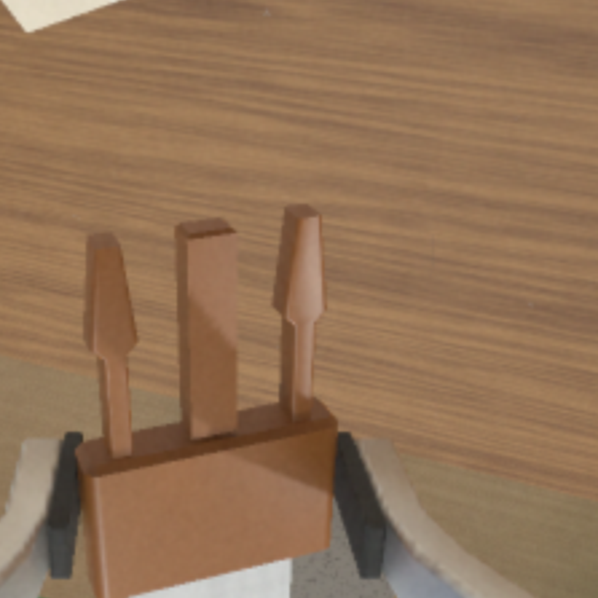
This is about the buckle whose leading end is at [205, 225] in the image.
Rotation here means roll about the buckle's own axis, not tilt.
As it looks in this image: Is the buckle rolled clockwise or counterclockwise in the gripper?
counterclockwise
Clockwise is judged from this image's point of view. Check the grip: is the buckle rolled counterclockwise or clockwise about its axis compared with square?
counterclockwise
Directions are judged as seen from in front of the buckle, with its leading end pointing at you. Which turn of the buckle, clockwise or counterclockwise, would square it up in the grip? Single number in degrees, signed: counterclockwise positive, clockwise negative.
-17
